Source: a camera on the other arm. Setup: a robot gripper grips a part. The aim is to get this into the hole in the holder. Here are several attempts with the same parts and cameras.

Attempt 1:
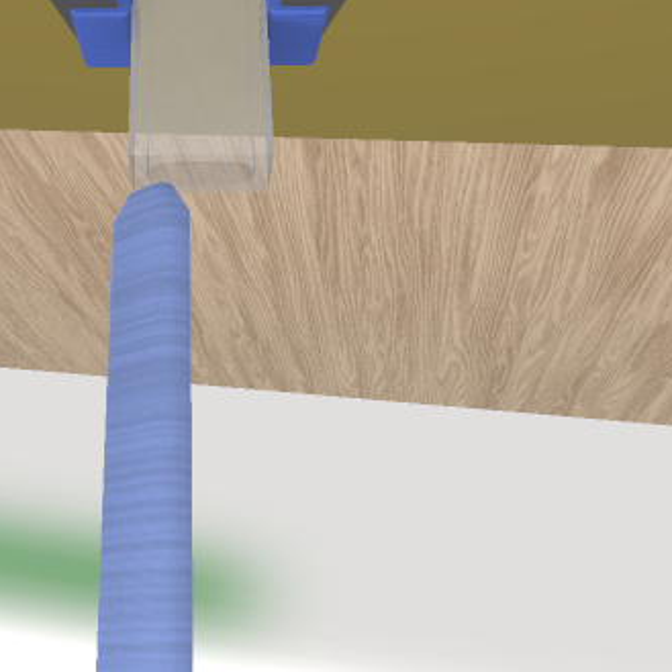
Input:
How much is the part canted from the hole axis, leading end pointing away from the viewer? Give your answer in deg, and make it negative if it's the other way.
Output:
2

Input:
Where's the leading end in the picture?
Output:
(151, 191)

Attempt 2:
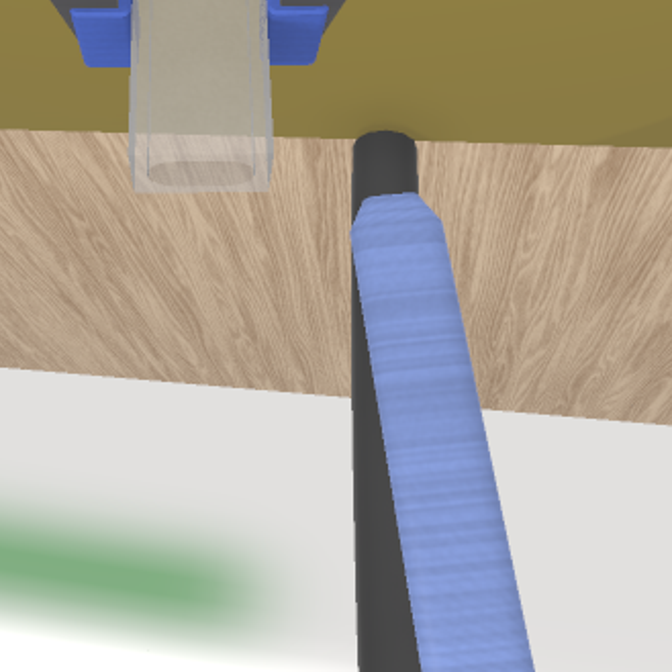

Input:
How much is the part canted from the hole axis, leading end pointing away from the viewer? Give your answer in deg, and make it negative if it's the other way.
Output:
-5

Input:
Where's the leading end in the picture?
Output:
(390, 198)

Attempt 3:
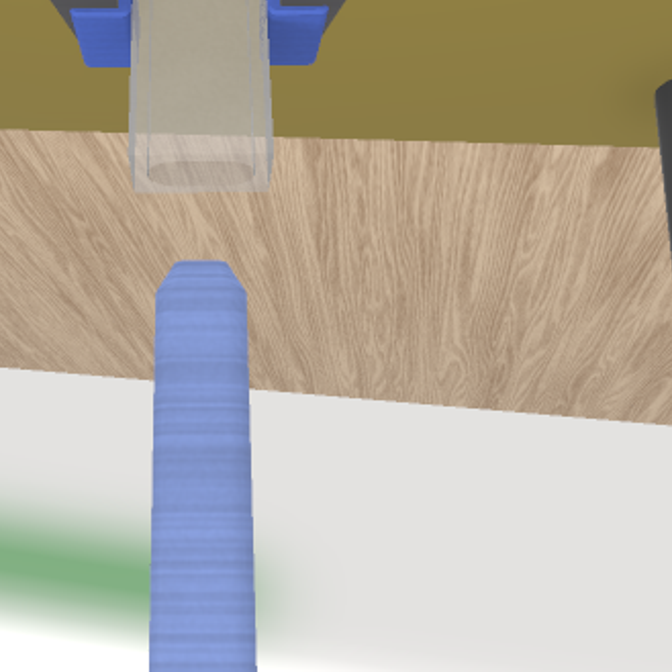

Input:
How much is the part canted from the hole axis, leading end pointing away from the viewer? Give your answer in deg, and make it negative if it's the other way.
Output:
-1

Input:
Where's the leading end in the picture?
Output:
(200, 264)

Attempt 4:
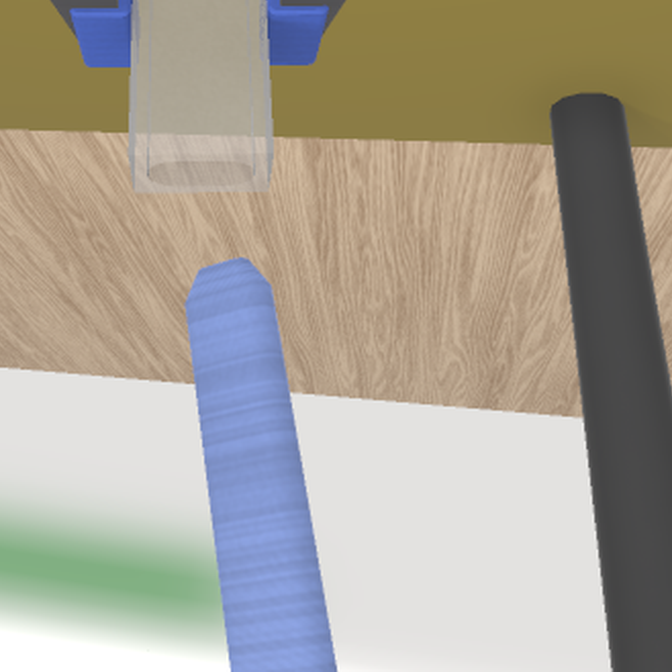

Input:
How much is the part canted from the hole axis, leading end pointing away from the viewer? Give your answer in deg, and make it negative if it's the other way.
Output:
0

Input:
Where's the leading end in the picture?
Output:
(223, 266)

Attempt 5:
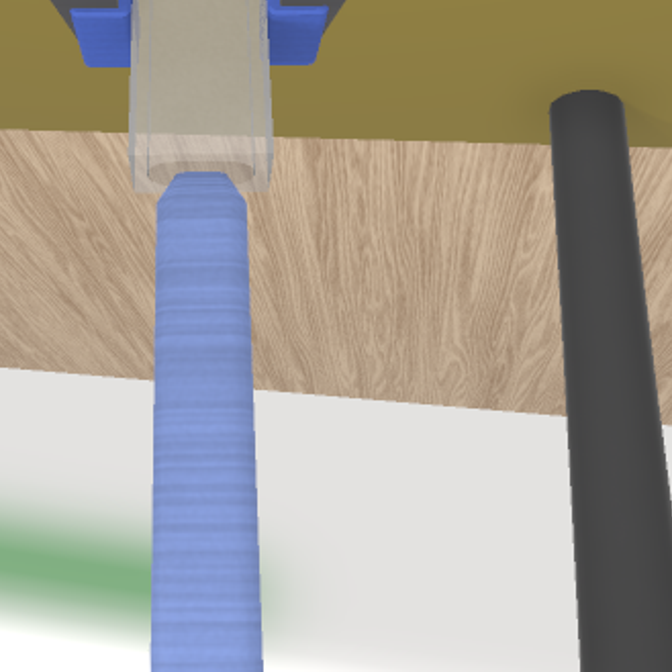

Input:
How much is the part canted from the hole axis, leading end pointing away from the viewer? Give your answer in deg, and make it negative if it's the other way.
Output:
0

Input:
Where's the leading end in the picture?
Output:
(201, 176)

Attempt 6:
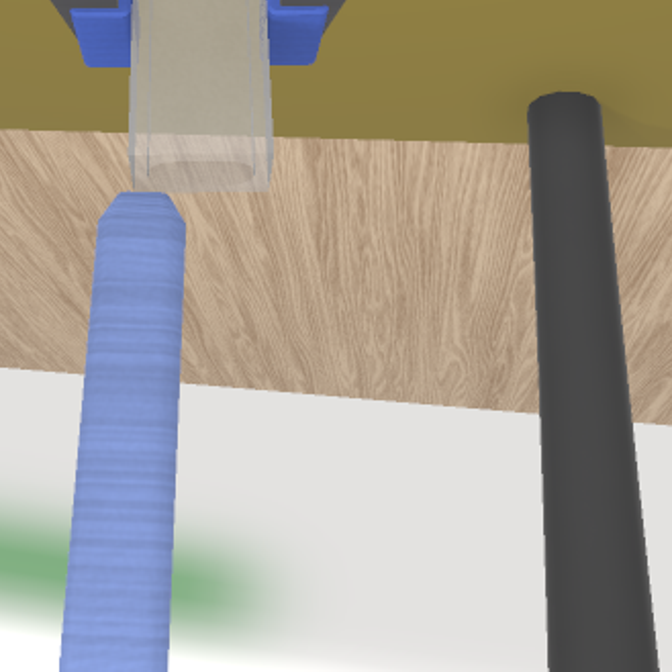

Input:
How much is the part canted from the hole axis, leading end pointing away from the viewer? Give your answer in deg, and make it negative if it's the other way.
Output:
0

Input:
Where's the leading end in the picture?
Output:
(143, 196)

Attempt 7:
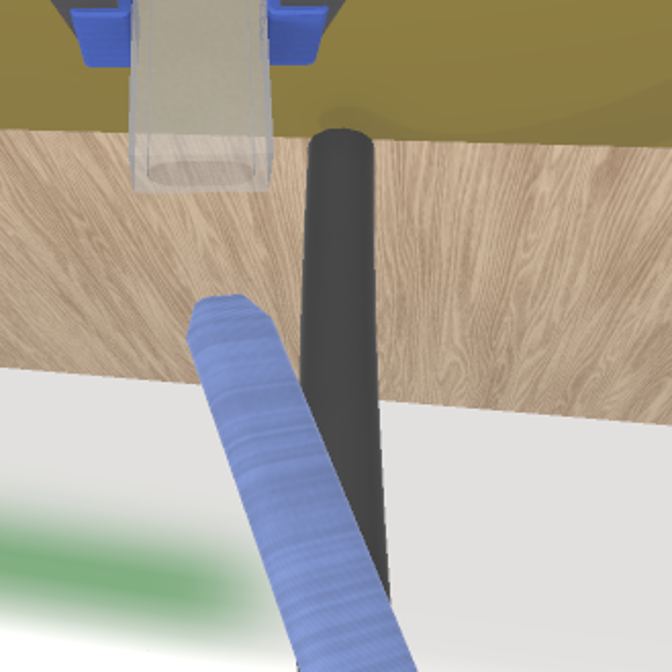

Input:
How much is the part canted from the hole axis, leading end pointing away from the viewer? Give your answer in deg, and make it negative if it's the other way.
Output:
11

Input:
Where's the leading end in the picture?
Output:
(219, 302)

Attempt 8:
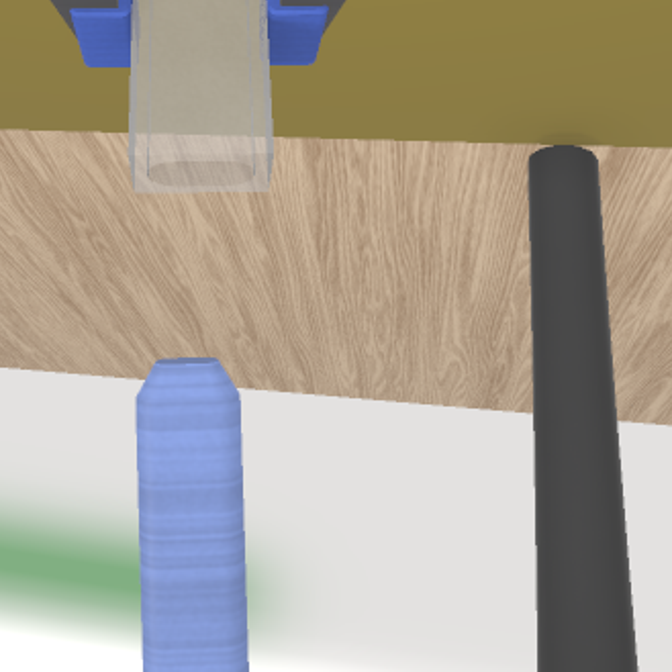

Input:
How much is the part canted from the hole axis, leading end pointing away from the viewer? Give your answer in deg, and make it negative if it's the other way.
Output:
-26

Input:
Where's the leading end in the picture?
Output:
(186, 360)
